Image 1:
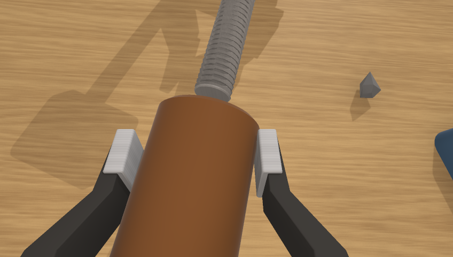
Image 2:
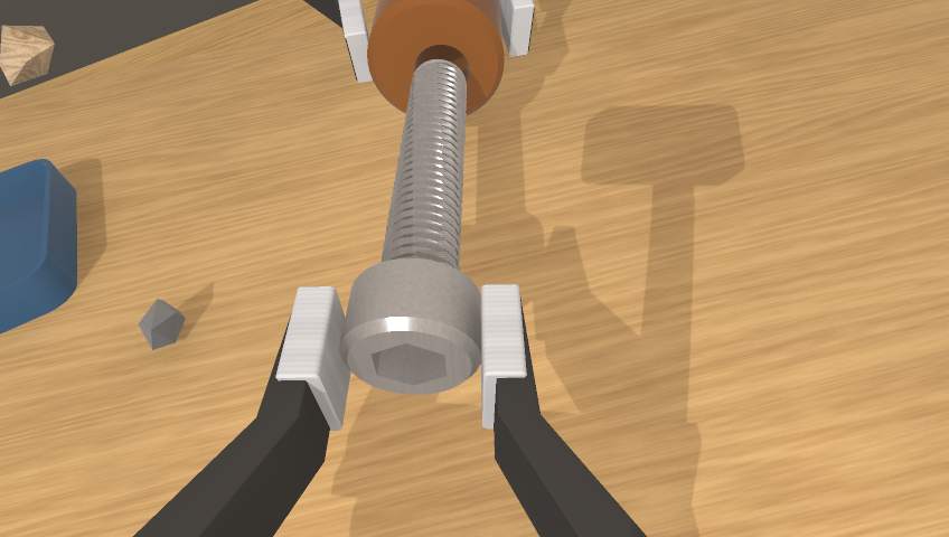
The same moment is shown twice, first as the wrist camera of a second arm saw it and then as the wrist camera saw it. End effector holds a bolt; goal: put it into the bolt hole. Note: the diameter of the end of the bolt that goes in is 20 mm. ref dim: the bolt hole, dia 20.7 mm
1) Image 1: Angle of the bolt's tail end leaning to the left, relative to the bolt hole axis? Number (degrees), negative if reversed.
-1

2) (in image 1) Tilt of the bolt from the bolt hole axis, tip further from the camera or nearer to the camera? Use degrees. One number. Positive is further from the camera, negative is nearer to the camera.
1

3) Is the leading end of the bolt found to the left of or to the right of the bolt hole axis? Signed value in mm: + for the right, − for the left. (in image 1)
0

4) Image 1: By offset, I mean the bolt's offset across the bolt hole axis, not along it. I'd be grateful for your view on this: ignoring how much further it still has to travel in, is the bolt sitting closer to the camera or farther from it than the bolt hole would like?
closer

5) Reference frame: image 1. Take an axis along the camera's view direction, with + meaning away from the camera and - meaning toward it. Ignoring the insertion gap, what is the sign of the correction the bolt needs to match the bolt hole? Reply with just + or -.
+
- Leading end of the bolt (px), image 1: (211, 95)
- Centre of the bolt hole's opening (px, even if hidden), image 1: (206, 118)
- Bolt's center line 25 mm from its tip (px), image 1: (223, 55)
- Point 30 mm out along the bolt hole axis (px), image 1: (218, 68)
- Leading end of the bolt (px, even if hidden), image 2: (439, 83)
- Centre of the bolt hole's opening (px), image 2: (442, 71)
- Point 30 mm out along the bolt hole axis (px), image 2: (439, 118)
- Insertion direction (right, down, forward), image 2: [-0.01, -0.76, 0.65]
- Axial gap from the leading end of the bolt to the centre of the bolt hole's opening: 12 mm
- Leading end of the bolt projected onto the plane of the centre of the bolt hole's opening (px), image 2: (440, 65)
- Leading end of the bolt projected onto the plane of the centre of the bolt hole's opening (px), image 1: (206, 116)

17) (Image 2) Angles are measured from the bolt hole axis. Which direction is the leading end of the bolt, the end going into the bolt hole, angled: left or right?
right

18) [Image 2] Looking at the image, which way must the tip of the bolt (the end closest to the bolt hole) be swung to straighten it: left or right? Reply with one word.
left

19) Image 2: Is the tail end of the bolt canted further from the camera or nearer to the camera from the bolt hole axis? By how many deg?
0°
